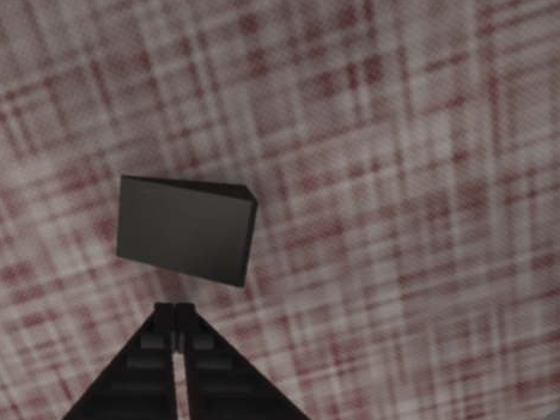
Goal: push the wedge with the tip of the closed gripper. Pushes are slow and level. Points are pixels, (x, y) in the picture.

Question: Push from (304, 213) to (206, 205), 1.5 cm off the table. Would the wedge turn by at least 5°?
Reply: Yes
